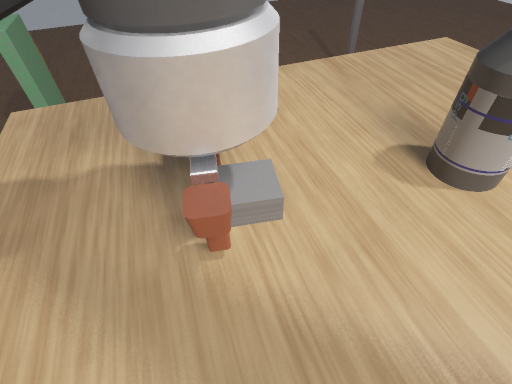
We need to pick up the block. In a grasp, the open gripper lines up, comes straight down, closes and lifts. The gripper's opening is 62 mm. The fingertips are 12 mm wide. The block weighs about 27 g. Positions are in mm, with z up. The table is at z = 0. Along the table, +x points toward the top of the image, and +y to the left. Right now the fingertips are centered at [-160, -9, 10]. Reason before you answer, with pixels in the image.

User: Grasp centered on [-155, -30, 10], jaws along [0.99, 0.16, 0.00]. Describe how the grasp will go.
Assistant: Open fingertips: [241, 162] and [255, 229]
Their height above the table: 10 mm
Way in: clear.
The fingers overlap it by 10 mm from their tips.
Width at the pads: 36 mm
Once gripped, the pads press on it head-on.
Weight: about 27 g
Center of mass: [247, 192], 1 mm horizontally from the middle of where it's gripped
The pads can hold that.
Answer: It's held firmly, and lifts cleanly.
